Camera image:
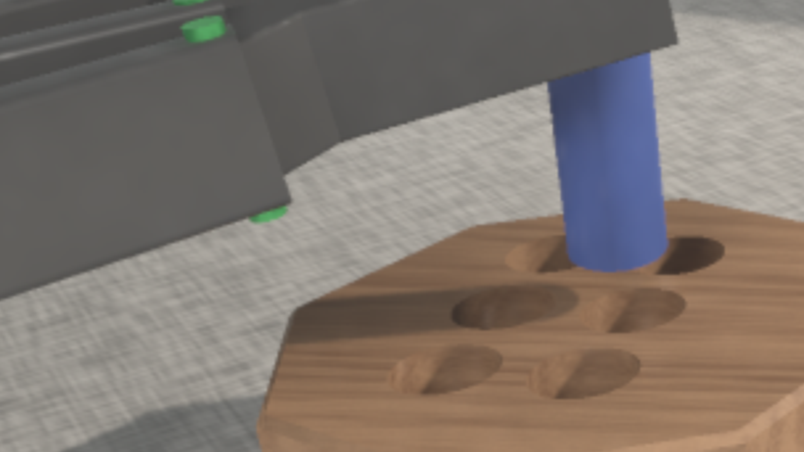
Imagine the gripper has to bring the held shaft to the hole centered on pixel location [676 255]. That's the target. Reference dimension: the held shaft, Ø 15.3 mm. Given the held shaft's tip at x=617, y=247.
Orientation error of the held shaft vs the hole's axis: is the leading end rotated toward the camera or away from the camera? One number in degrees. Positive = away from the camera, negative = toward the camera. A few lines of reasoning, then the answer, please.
Leading end at x=617, y=247
20 mm back along its center line: x=605, y=132
If it were straight, that would be at x=600, y=127
The difference has a component of 4.5 px toward the camera
At about 2.07 px/mm, that's 4.5 / 2.07 = 2.2 mm
Its rear end leans asin(2.2 / 20) = 6° that way, so its leading end points away from the camera
Answer: 6

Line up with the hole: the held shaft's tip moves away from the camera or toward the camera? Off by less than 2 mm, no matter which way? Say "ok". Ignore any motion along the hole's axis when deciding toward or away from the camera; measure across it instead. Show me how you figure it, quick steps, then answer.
Leading end at x=617, y=247, hole at x=676, y=255
Gap along the axis ≈ 8.4 mm
Pushed straight in, it lands at x=624, y=296
Its miss has a component of 33.7 px toward the camera
Scale that way ≈ 2.4 px/mm
Offset = 33.7 / 2.4 = 14.0 mm
Answer: Away

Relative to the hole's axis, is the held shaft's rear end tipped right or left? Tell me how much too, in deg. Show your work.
Leading end at x=617, y=247
20 mm back along its center line: x=605, y=132
If it were straight, that would be at x=600, y=127
The difference has a component of 4.2 px right
At about 6.75 px/mm, that's 4.2 / 6.75 = 0.6 mm
Its rear end leans asin(0.6 / 20) = 2° that way, so its leading end points left
Answer: 2° right

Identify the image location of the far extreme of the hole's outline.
x=672, y=237

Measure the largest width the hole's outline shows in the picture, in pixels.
100

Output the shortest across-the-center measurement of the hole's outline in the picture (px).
37

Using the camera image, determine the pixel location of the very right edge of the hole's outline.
x=725, y=248

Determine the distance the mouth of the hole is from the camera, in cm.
29.5 cm

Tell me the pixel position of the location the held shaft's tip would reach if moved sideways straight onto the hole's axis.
x=670, y=208
